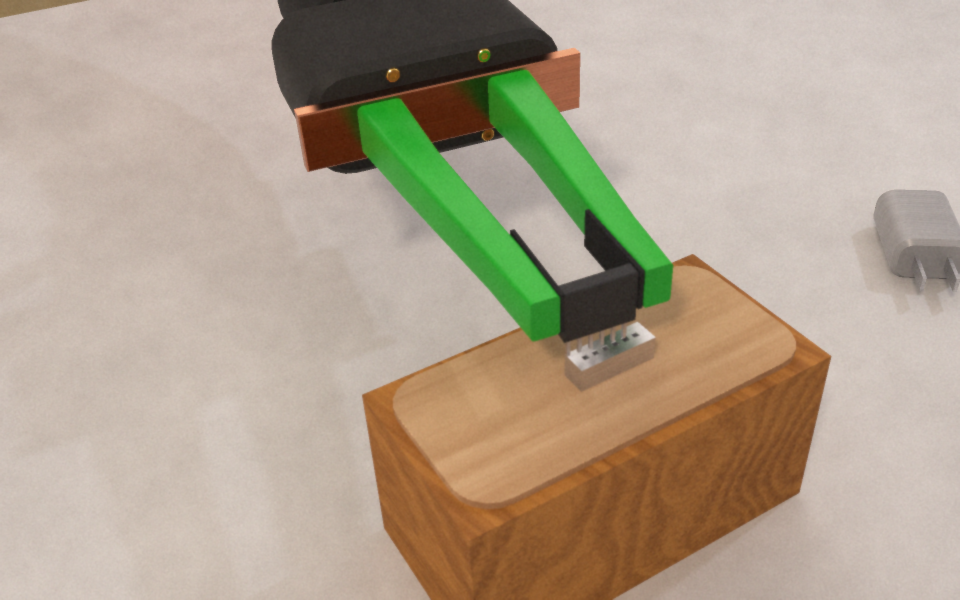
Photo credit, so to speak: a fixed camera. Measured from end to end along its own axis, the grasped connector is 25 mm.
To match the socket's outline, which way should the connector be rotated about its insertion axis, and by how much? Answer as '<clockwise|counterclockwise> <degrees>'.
counterclockwise 9
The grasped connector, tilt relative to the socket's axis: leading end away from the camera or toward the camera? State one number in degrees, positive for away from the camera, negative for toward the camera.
3
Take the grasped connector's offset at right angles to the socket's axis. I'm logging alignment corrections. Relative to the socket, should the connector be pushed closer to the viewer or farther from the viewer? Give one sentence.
It should be pushed farther from the viewer.
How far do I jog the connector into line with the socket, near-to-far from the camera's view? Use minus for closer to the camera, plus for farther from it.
+2.9 mm
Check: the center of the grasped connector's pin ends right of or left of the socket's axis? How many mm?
left, 4.1 mm
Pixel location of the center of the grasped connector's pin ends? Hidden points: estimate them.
[595, 345]
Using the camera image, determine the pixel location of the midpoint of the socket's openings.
[610, 345]
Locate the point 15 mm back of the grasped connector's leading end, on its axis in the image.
[597, 306]
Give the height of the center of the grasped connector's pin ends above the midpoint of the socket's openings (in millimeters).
2.4 mm
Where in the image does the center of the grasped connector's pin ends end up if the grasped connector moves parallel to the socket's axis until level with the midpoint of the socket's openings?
[595, 351]
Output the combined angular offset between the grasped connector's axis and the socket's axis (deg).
3°
